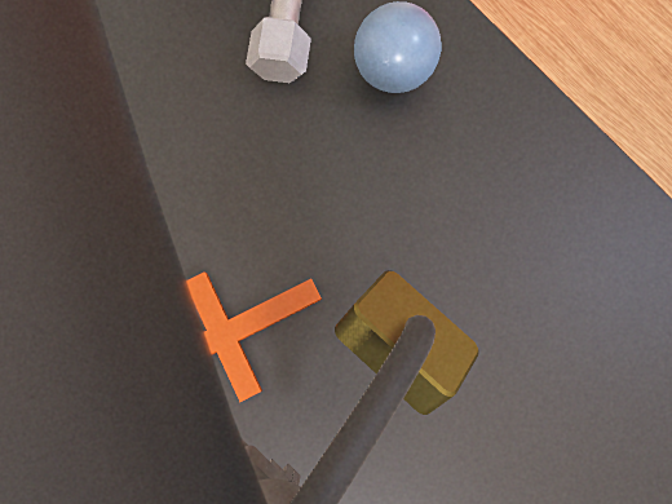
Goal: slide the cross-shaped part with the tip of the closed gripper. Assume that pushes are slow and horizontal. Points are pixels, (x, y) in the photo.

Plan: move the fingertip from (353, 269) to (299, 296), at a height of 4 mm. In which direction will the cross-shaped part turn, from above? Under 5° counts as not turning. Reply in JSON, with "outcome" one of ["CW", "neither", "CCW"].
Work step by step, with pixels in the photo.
In the photo, it goes mostly left.
The center of mass is at (223, 335).
The push's line passes through the center of mass.
Pushing left, through the center of mass, slides it with almost no turn.
Answer: {"outcome": "neither"}
